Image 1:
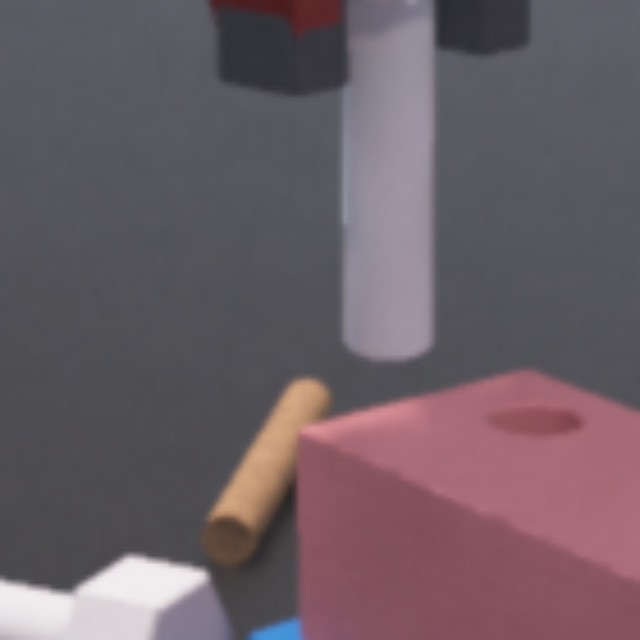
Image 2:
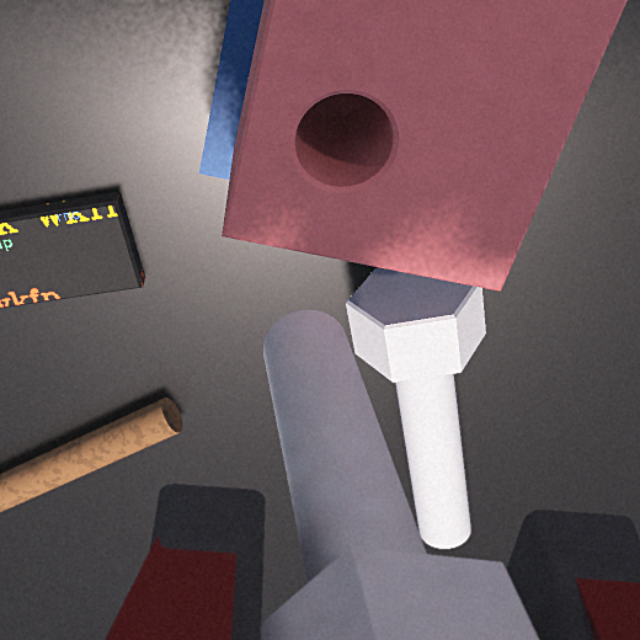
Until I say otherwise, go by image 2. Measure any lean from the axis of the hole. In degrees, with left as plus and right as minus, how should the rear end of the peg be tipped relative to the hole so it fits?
+7°
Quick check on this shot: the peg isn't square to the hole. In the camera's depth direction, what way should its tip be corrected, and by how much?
Toward the camera, 4°
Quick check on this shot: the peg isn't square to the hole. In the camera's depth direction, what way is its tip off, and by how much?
Away from the camera, 4°
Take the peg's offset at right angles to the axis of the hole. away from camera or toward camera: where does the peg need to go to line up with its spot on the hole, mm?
toward camera, 25 mm
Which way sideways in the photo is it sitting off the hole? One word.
left
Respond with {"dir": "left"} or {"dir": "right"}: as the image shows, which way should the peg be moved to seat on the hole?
{"dir": "right"}
